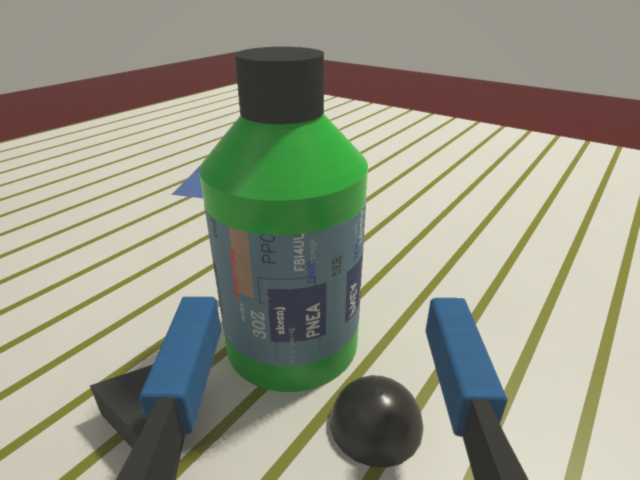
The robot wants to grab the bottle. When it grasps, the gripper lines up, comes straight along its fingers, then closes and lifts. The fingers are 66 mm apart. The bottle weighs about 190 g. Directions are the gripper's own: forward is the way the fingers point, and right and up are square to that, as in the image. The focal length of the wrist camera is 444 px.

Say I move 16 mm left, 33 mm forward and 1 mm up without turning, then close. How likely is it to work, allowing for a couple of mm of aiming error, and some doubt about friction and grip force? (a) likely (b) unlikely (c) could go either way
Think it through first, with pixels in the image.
Open fingertips: (195, 254) and (368, 255)
Their height above the table: 51 mm
Way in: clear.
The fingers overlap it by 22 mm from their tips.
Width at the pads: 56 mm
Once gripped, the pads press on it about 20° from head-on.
Weight: about 190 g
Center of mass: (288, 245)
The pads can hold that.
Answer: a

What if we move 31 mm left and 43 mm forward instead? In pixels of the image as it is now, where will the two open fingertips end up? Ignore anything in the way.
(163, 242) and (327, 243)

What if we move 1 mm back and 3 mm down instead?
(219, 323) and (426, 324)

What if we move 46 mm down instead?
(234, 408) and (411, 409)

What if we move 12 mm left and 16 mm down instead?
(189, 349) and (385, 350)

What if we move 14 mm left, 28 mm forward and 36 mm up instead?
(182, 176) and (383, 176)

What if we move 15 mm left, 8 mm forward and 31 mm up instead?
(162, 216) and (383, 217)

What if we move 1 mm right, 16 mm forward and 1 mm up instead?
(231, 283) and (421, 284)

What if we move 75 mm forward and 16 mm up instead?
(249, 174) and (398, 175)
